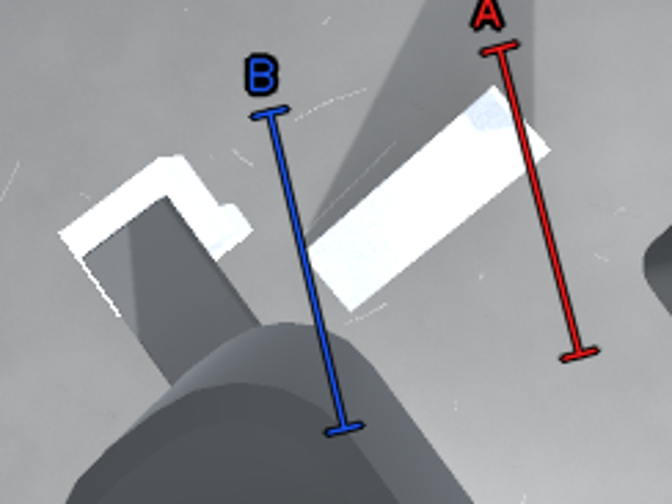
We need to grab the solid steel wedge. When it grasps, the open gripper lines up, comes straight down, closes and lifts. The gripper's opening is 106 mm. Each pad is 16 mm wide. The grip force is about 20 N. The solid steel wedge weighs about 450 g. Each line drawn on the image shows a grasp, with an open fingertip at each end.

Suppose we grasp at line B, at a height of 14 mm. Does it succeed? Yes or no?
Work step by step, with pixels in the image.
Open fingertips: (269, 112) and (344, 428)
Way in: clear.
Between the pads: nothing. They close 5 mm short of it.
Answer: No
